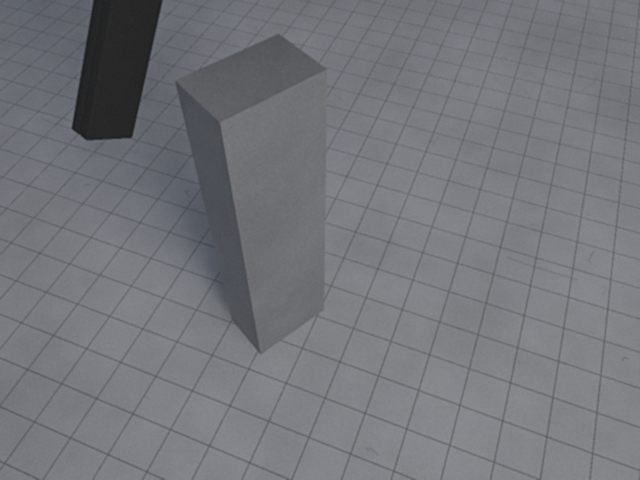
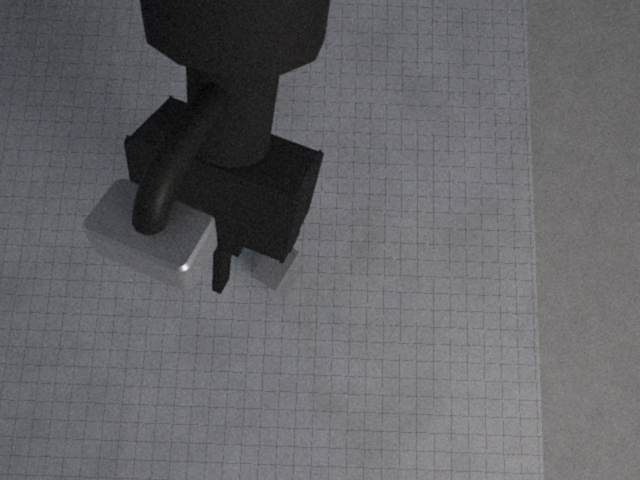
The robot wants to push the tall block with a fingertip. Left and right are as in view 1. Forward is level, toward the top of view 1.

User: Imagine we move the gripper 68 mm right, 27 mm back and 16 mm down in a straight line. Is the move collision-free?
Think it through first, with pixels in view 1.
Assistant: Path of the gripper's tip: [102, 134] to [341, 243]
Height above the table: 98 mm to 82 mm
After 21 mm, a finger hits the tall block at [181, 106].
Answer: No.
